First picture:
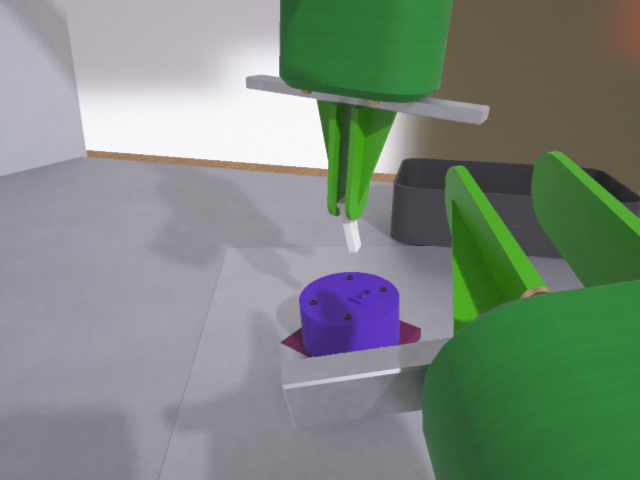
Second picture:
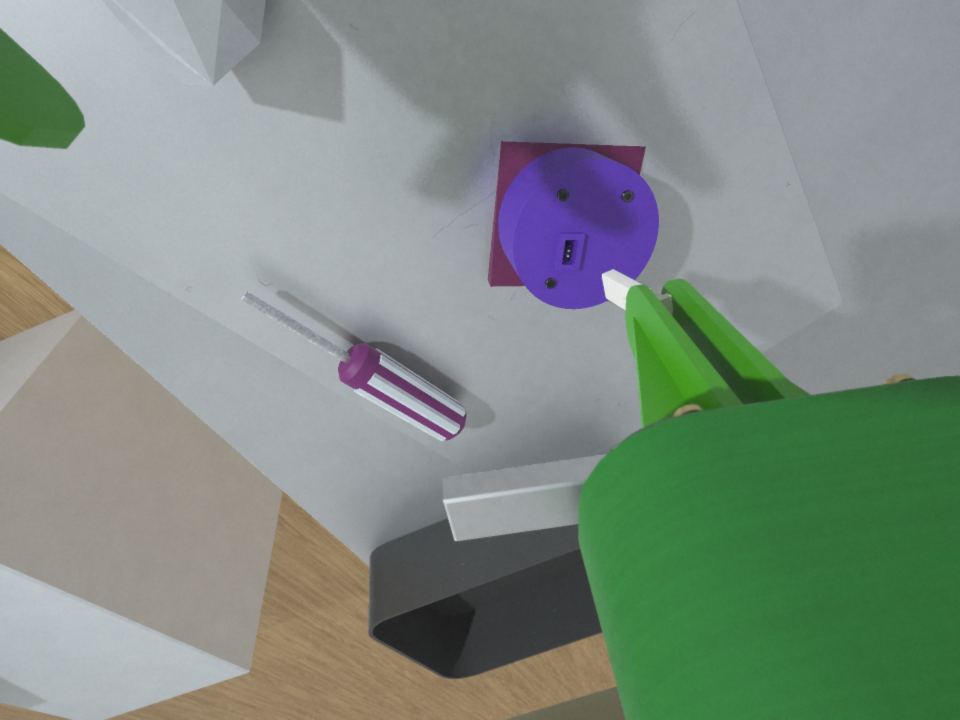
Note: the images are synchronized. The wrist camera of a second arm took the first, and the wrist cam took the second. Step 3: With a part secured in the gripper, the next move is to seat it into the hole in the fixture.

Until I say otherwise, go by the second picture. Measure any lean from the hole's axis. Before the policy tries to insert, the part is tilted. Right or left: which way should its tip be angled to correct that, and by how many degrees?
Right, 7 degrees
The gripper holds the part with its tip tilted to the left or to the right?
The tip is tilted to the left.
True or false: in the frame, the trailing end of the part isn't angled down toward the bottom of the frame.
True
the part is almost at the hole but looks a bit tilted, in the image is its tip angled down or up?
its tip is angled down.
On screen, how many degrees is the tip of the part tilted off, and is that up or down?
5°, down
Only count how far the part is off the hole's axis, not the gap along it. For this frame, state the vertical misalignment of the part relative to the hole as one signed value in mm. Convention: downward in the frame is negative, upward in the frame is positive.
-1.6 mm
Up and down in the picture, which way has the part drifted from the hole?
Down
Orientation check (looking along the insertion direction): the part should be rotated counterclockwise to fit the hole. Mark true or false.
False
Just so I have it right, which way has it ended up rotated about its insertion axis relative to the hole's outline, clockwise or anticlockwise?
Anticlockwise
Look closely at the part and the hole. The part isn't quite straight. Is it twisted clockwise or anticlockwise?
anticlockwise
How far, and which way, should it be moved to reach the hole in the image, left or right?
4.7 mm left
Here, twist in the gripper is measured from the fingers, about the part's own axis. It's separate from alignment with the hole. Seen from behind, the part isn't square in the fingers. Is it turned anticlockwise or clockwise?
anticlockwise
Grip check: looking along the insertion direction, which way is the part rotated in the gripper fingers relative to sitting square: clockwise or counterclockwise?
Counterclockwise
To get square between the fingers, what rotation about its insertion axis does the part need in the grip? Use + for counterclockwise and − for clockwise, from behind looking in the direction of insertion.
-10°
